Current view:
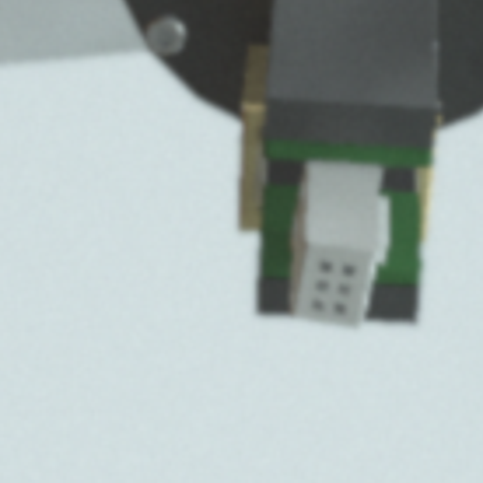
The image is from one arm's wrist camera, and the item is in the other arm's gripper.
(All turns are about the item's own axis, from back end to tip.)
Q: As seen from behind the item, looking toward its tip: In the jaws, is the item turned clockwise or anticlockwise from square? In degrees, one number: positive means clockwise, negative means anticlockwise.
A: -7

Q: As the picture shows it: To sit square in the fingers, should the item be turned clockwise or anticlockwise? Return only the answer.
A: anticlockwise
